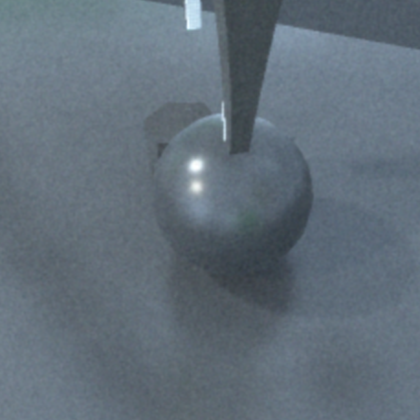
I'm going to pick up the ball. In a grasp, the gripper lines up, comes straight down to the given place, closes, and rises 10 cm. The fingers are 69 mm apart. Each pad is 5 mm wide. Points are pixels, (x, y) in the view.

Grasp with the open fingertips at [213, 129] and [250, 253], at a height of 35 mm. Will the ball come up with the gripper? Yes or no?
Yes
